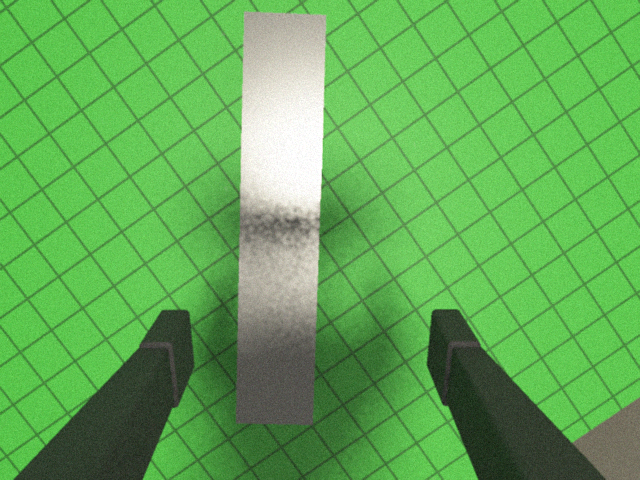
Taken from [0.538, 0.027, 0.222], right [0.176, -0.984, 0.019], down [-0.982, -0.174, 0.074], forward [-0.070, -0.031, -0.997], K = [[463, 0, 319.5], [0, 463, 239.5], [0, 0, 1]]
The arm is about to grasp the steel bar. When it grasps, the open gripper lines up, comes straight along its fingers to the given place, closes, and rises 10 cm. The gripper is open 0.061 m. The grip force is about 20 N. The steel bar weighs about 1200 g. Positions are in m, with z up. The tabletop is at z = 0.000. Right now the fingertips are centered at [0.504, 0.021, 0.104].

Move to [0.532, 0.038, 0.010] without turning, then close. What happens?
It's held firmly, and lifts cleanly.

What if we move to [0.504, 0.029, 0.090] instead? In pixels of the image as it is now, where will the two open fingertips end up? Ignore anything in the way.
[177, 320] and [389, 320]

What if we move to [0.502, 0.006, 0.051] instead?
[266, 310] and [429, 309]
